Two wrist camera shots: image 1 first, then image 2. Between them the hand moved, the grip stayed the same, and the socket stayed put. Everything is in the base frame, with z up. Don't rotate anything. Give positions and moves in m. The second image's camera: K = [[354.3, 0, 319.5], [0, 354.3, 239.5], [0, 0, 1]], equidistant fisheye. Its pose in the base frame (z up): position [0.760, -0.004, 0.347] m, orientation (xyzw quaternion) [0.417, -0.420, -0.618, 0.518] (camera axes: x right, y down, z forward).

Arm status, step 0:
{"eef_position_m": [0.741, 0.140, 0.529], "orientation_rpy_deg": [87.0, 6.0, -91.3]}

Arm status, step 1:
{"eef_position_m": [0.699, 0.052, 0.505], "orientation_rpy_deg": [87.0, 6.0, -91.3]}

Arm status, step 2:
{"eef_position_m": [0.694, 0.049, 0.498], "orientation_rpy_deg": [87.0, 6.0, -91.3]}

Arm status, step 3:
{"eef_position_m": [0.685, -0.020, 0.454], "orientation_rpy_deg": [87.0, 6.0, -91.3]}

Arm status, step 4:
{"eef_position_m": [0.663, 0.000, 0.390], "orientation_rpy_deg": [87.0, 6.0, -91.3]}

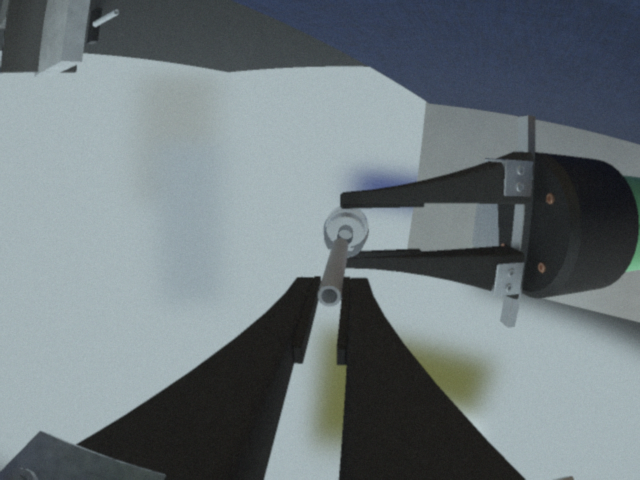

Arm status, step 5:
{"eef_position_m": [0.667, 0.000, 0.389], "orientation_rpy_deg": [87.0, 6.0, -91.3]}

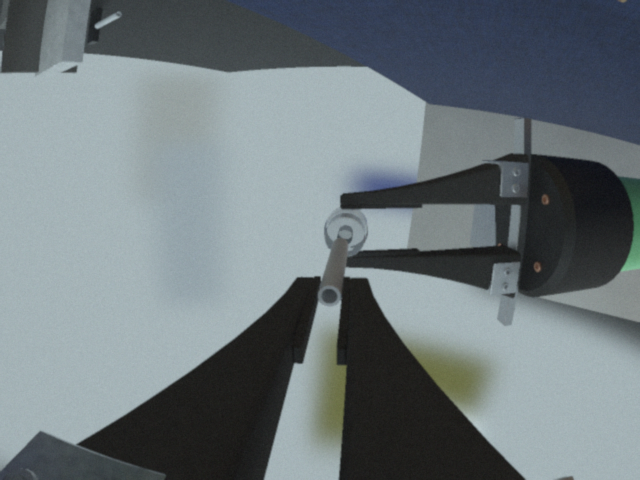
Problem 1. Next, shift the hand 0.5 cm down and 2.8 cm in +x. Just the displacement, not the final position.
[0.028, 0.000, -0.005]
